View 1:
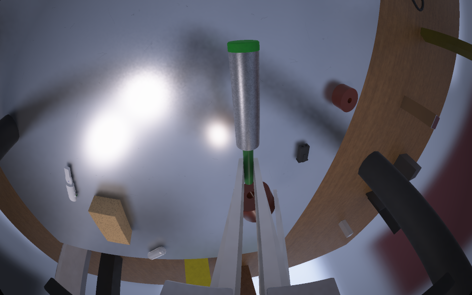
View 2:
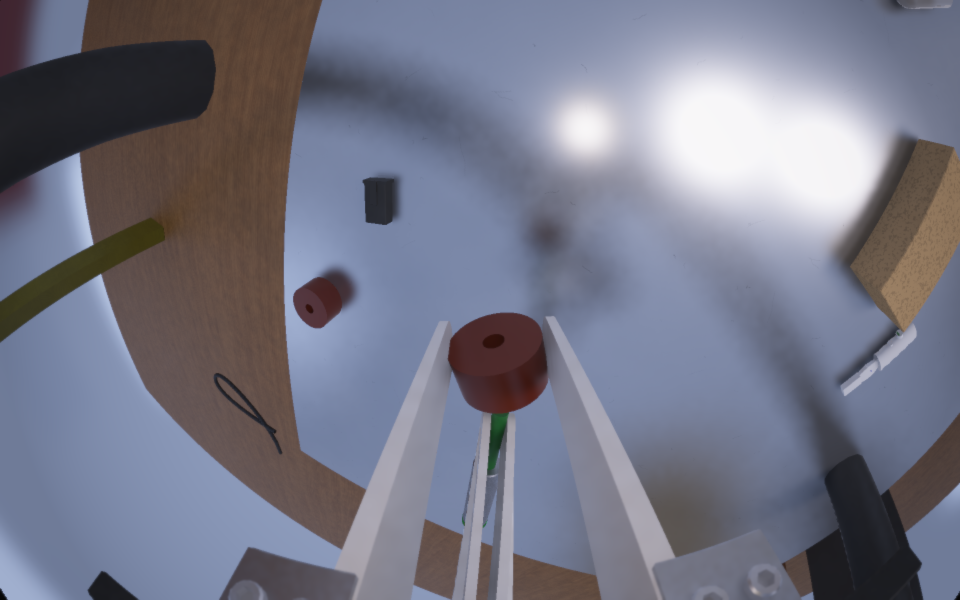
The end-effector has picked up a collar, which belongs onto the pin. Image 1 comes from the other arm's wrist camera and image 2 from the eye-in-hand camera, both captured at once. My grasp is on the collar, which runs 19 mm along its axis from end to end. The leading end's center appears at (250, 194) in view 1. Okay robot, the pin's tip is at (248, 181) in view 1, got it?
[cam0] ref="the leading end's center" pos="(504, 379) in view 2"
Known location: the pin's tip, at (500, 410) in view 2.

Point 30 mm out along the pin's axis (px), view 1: (249, 201)
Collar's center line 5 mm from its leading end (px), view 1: (252, 198)
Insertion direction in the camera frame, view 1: [-0.07, -0.77, -0.63]
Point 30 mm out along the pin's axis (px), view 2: (513, 353)
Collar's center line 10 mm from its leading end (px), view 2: (499, 360)
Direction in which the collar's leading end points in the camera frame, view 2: [0.24, 0.84, 0.49]
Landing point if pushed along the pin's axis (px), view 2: (497, 412)
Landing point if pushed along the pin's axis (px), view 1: (250, 182)
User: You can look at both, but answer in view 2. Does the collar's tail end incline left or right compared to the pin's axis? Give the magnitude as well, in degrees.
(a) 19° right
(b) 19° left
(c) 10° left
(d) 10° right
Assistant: b
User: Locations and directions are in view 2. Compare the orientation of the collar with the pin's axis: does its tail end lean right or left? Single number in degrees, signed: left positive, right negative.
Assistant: 19
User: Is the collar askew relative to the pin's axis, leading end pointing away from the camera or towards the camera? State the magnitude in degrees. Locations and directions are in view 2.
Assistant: 9° away
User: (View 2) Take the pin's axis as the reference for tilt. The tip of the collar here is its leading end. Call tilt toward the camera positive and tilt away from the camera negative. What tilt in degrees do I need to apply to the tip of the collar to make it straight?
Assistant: +9°
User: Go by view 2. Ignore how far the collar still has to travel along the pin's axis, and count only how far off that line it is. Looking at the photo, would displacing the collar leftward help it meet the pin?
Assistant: No
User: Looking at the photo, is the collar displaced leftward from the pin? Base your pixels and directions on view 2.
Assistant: Yes
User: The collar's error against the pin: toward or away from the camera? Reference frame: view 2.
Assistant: Toward
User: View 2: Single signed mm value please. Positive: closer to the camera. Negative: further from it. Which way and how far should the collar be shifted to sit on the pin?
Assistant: -1
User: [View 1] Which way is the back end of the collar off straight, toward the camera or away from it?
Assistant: Toward the camera, by 6°.
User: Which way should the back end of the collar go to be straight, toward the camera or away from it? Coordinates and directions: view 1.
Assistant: Away from the camera, by 6°.
